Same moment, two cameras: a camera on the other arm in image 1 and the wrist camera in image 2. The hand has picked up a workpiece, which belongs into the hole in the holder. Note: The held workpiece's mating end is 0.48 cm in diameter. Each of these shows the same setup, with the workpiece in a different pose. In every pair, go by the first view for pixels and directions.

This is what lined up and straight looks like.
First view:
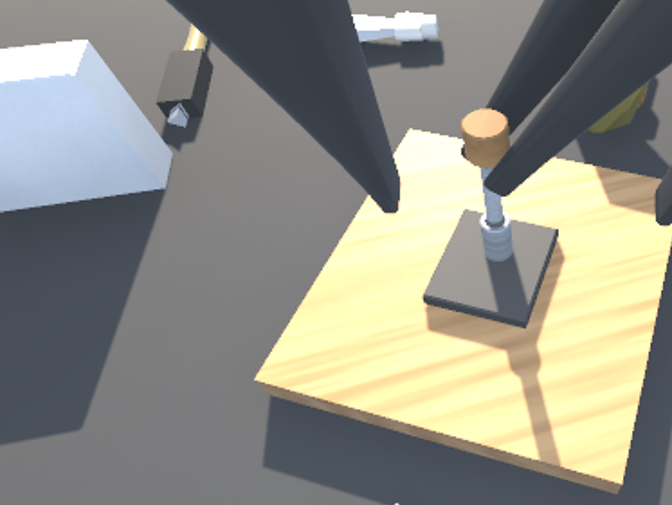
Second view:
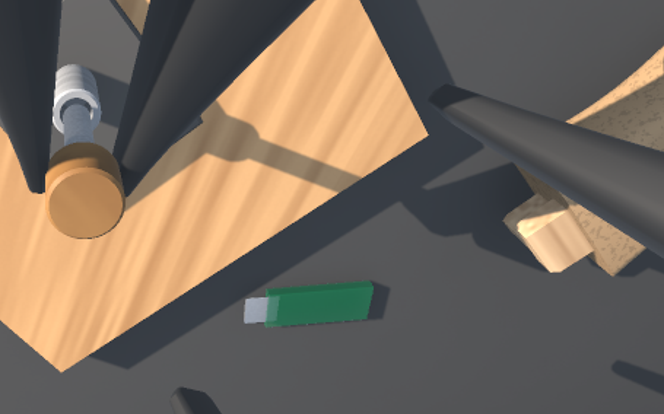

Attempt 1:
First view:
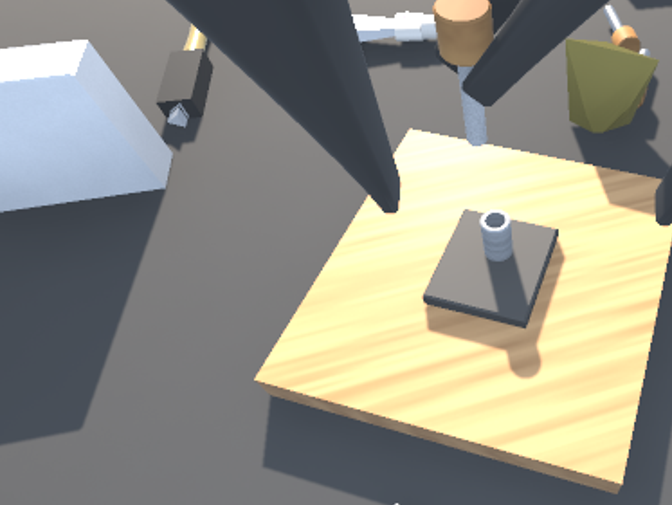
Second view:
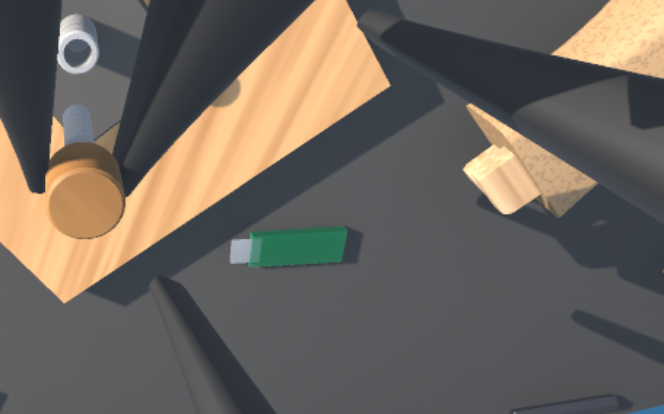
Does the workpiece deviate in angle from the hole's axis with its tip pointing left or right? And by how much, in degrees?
0.7 deg left
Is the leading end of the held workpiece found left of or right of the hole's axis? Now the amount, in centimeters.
0.22 cm left
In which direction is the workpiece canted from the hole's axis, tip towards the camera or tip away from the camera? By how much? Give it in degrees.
1.3 deg away
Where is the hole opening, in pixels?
(495, 220)

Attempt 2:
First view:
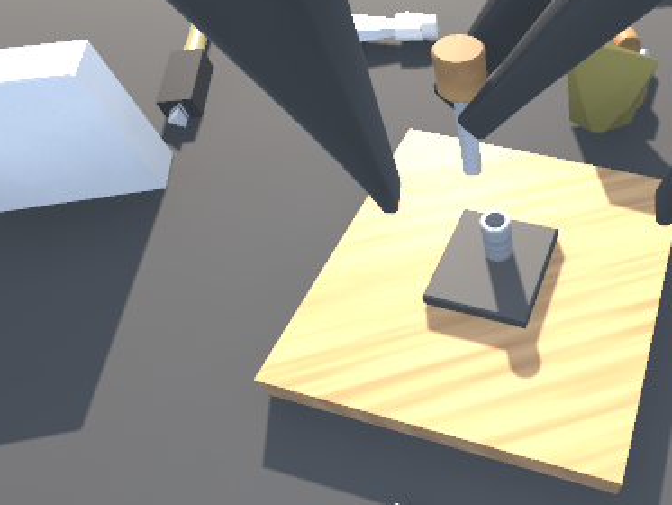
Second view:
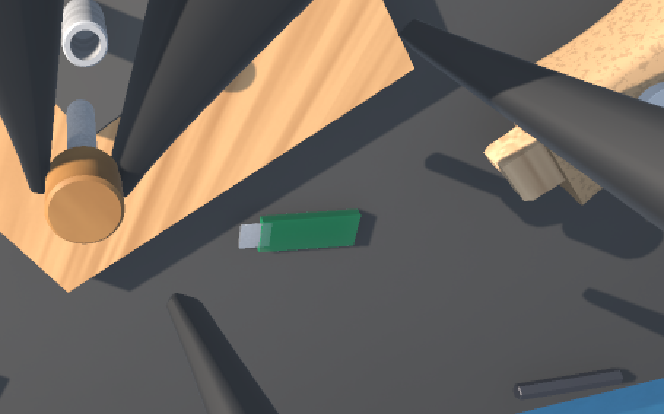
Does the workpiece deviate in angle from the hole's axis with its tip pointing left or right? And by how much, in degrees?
1.0 deg left
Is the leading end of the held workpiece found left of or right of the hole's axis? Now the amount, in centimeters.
0.43 cm left
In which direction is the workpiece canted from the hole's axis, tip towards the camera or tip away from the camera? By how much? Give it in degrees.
1.7 deg towards
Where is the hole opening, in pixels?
(495, 220)

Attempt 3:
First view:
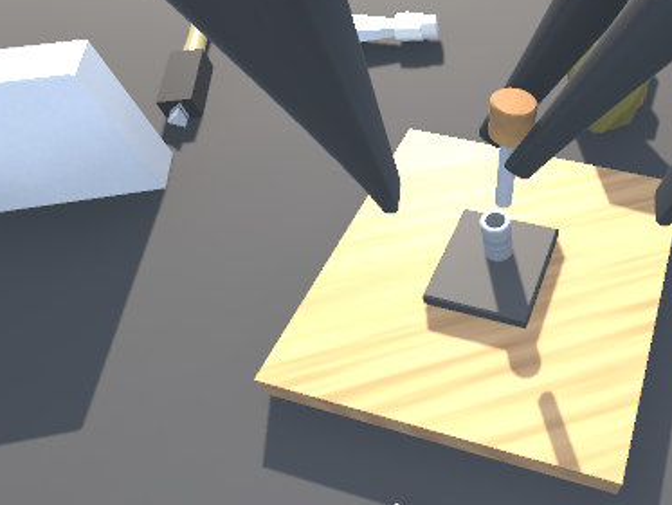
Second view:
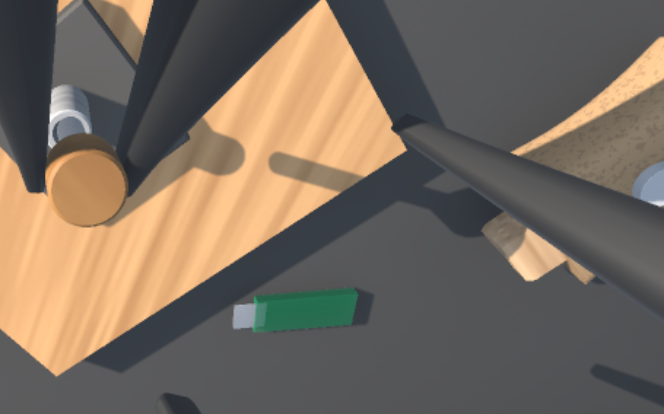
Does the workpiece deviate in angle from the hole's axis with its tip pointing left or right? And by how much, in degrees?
8.3 deg left
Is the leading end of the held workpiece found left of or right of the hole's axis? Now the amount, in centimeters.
0.27 cm right
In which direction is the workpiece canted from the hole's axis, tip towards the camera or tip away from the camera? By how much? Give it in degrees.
1.4 deg towards
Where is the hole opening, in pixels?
(495, 220)

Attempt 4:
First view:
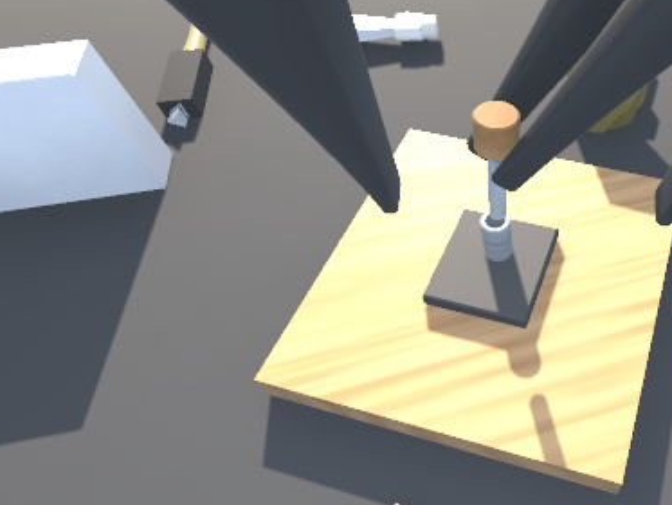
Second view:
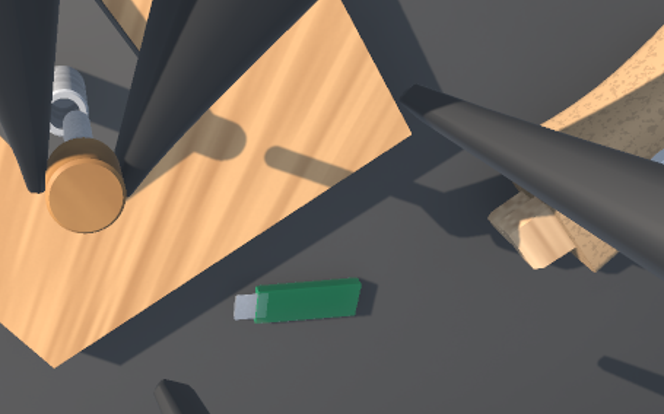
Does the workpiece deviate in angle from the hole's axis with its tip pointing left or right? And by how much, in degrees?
3.6 deg left
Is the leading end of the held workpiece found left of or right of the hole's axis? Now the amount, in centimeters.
0.09 cm right
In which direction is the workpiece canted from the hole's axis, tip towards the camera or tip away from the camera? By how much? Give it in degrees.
1.7 deg towards
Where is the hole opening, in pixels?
(495, 220)

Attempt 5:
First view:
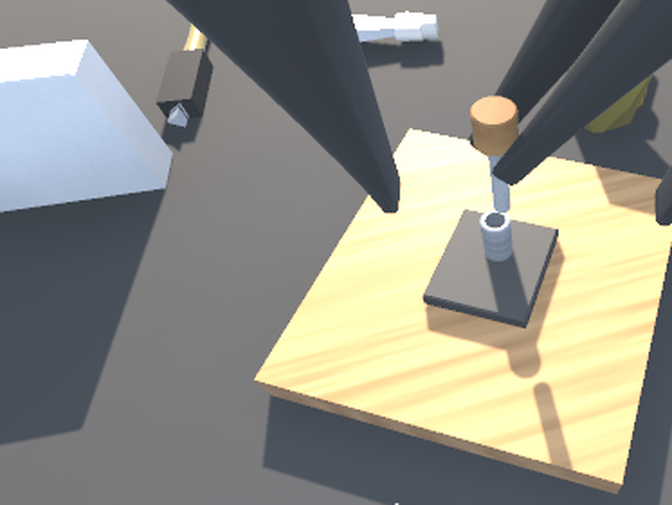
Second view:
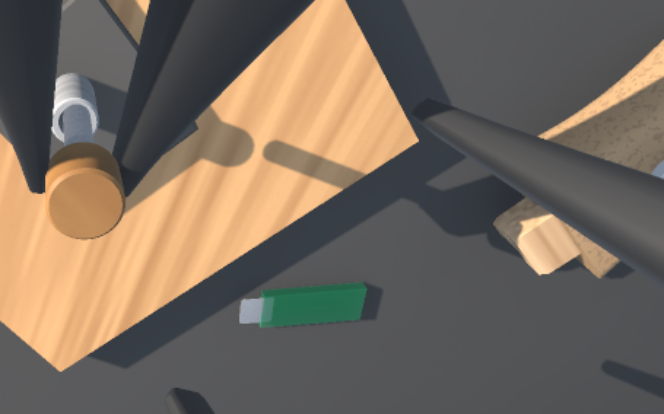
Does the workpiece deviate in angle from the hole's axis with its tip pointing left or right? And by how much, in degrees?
0.0 deg
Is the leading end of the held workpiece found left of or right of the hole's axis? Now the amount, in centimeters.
0.24 cm right
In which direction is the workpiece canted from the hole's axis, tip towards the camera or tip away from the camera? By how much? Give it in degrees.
0.0 deg
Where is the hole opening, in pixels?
(495, 220)
